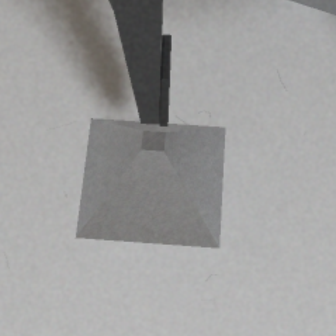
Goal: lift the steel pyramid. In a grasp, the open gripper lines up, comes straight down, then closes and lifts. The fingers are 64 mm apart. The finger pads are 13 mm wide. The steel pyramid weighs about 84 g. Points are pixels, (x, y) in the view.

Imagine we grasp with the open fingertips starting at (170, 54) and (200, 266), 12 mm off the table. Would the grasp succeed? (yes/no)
no
